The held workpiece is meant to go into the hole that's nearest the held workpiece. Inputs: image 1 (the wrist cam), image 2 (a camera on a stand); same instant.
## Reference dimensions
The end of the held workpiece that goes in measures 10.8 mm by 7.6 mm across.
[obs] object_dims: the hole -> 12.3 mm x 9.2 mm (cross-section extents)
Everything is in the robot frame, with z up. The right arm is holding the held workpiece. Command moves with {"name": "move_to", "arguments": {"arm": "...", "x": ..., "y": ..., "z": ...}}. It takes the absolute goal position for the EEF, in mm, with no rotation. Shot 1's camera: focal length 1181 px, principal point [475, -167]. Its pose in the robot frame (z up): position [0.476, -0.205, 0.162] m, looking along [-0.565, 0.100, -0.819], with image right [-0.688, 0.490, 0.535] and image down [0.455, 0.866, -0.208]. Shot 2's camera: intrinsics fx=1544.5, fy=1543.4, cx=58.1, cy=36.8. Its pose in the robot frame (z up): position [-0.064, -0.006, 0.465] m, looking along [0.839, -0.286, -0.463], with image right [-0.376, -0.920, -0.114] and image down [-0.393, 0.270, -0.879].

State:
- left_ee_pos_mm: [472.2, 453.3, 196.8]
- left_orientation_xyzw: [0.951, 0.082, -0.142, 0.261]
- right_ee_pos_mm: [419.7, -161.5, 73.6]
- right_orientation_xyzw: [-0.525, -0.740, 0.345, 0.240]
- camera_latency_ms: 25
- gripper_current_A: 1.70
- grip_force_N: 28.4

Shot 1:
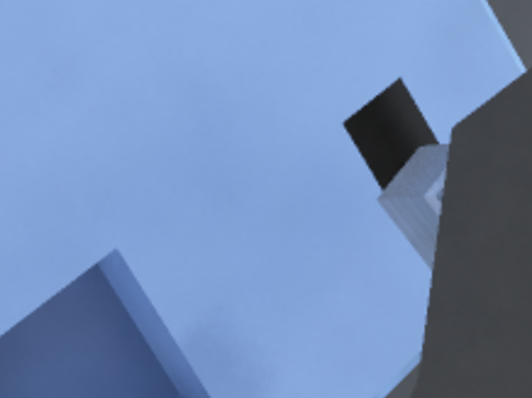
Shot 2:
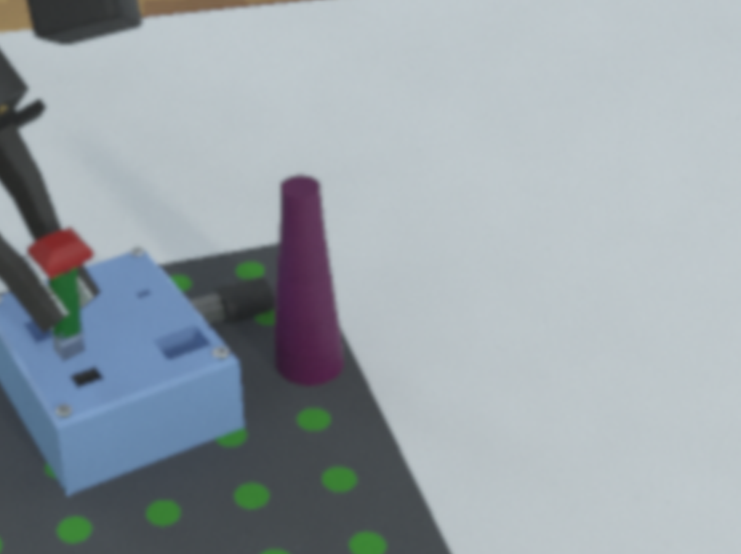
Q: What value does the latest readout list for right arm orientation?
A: [-0.525, -0.740, 0.345, 0.240]
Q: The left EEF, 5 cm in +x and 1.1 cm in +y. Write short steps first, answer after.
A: Now at [472.2, 453.3, 196.8]
Move by [50.0, 11.0, 0.0]
x: 472.2 + 50.0 = 522.2
y: 453.3 + 11.0 = 464.3
z: 196.8 + 0.0 = 196.8
Final answer: {"name": "move_to", "arguments": {"arm": "left", "x": 522.2, "y": 464.3, "z": 196.8}}
